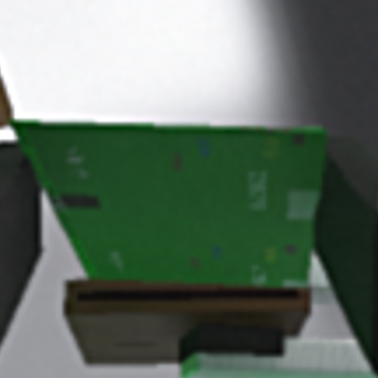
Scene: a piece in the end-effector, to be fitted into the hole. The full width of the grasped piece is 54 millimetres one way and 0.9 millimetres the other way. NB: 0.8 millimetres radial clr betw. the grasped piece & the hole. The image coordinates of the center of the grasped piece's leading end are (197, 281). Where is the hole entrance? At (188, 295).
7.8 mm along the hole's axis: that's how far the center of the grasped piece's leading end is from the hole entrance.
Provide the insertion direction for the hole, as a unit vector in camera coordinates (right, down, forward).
[-0.03, 0.44, 0.90]

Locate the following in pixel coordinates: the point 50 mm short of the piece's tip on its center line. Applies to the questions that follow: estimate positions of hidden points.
(182, 205)

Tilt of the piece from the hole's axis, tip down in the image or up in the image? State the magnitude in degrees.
down, 2.3°

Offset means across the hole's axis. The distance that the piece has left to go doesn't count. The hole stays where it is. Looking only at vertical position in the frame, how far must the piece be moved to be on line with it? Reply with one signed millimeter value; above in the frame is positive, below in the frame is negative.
-1.3 mm

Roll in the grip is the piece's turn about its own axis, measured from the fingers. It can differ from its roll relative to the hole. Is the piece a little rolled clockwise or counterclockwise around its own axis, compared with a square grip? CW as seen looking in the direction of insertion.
clockwise

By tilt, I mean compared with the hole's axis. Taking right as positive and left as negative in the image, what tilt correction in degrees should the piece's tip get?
-4.6°

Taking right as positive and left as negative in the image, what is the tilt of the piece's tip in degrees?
4.6°

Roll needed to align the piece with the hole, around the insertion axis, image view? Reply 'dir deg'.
ccw 4.6

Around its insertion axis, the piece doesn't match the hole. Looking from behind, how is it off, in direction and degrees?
Clockwise by 4.6°

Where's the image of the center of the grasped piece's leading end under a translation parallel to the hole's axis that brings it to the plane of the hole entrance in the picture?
(196, 289)

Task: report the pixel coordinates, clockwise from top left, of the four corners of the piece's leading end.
(94, 275), (302, 284), (302, 287), (93, 279)

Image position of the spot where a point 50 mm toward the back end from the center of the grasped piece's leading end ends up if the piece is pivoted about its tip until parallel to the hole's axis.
(201, 215)

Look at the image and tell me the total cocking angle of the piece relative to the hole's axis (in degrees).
5.1°
